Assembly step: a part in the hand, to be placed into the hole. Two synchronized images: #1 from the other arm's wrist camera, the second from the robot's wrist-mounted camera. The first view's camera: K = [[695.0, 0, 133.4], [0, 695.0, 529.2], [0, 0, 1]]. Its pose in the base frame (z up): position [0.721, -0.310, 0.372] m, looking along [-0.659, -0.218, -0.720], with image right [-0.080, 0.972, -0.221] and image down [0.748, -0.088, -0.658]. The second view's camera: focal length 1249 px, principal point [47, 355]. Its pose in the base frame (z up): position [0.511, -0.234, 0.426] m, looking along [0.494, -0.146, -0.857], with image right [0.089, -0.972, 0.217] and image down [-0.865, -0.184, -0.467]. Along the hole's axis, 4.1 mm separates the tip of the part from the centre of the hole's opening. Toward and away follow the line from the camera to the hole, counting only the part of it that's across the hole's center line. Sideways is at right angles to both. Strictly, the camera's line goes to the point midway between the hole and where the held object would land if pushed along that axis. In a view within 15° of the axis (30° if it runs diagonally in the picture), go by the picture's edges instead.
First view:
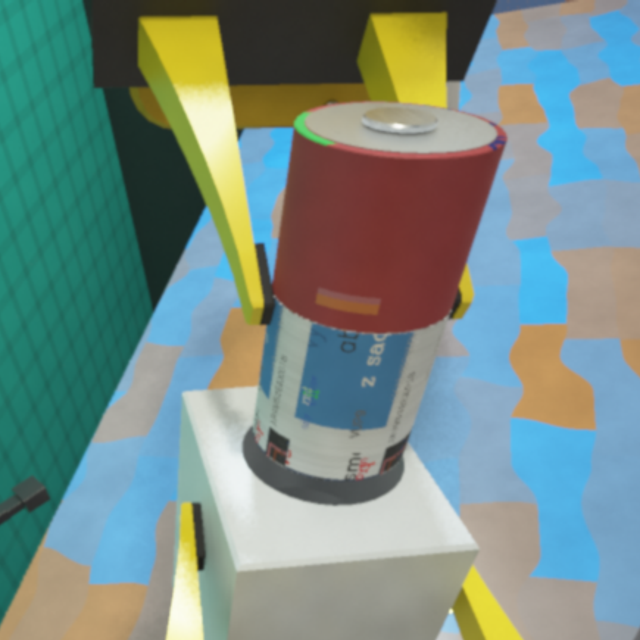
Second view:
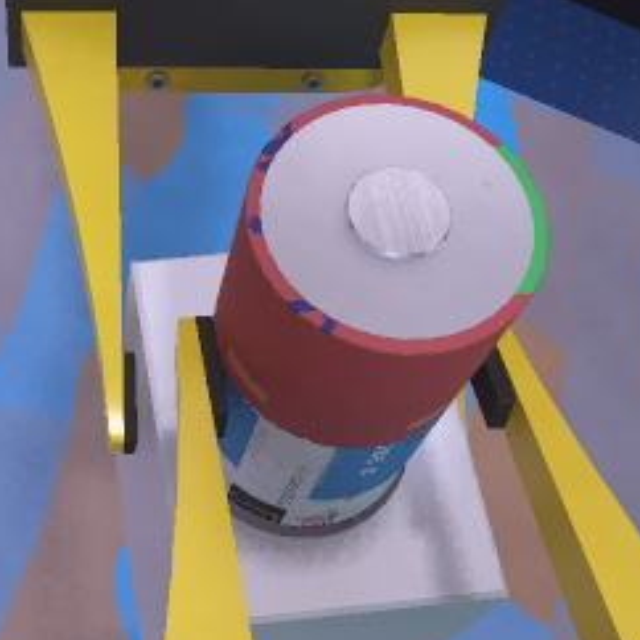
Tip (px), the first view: [327, 435]
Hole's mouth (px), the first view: [321, 452]
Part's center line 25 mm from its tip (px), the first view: [351, 331]
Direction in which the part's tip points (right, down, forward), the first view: [0.00, 0.72, 0.69]
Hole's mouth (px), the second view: [294, 427]
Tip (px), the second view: [295, 424]
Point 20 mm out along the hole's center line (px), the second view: [320, 375]
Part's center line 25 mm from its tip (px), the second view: [328, 355]
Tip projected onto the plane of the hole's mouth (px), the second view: [290, 433]
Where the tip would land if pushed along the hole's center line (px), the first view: [323, 449]

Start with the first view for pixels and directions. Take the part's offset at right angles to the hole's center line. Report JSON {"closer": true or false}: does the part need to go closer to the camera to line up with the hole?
{"closer": true}

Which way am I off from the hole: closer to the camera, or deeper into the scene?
Deeper into the scene.
